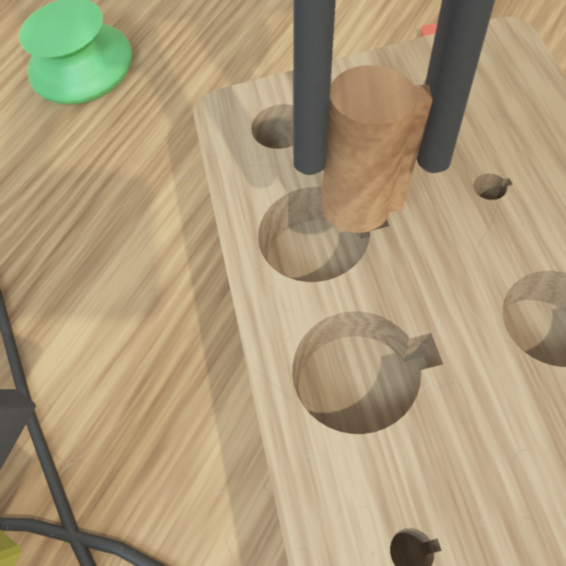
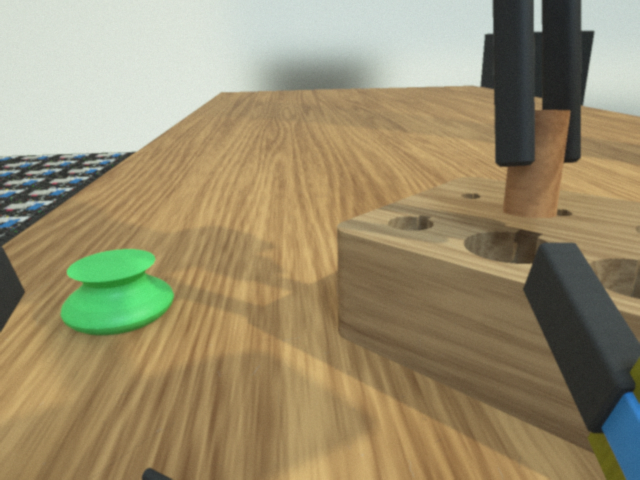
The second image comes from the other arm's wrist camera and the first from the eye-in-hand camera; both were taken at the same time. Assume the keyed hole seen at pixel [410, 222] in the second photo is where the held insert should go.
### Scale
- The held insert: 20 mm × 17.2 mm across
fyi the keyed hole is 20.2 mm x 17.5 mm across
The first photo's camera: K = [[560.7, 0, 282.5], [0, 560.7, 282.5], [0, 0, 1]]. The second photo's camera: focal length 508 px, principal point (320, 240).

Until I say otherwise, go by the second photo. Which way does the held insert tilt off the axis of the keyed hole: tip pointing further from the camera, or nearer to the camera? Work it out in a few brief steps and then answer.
If it were straight, the held insert would be seen about 73° from end-on
It's seen about 81° from end-on
Its top leans 81 - 73 = 8° further from the camera, so its tip points nearer to the camera
Final answer: nearer

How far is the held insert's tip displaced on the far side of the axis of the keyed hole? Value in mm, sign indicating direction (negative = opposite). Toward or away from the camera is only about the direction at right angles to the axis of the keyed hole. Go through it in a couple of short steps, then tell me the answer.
The second photo: tip at (528, 213), keyed hole at (410, 222)
The first photo: tip at (355, 204), keyed hole at (280, 125)
Let g be the gap along the axis, d the offset away from the second photo's camera, and s the offset to the right in the second photo
s ≈ 41.1 mm
In the second photo it looks 4.8 mm out along the axis: 0.95 g + 0.32 d - 0.03 s = 4.8
In the first photo it looks 15.3 mm across the axis (right is positive): 0.84 d + 0.54 s = 15.3
Solving: g = 9.1 mm, d = -8.2 mm
Final answer: -8.2

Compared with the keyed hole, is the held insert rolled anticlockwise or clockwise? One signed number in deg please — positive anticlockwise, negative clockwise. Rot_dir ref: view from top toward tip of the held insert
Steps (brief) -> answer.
Across its tip, its midline runs from (507, 209) to (552, 217)
Matched to the keyed hole, that would run from (504, 209) to (554, 216)
So it's rolled about 12° clockwise
Final answer: -12
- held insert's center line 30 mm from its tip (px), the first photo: (370, 110)
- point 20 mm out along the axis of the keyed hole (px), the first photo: (271, 72)
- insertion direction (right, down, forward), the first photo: [0.11, 0.45, 0.88]
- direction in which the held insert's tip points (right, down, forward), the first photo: [0.01, 0.52, 0.85]
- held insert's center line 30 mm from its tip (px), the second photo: (539, 123)
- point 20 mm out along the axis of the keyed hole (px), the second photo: (412, 172)
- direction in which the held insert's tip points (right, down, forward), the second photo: [-0.02, 0.97, 0.24]
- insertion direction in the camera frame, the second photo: [0.02, 0.94, 0.35]
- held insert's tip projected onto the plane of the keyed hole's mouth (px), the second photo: (525, 238)
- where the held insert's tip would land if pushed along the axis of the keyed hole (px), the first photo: (355, 225)

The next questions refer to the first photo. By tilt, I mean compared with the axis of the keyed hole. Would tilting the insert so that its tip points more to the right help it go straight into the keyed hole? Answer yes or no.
yes

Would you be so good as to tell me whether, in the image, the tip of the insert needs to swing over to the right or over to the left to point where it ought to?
It needs to swing 6° over to the right.
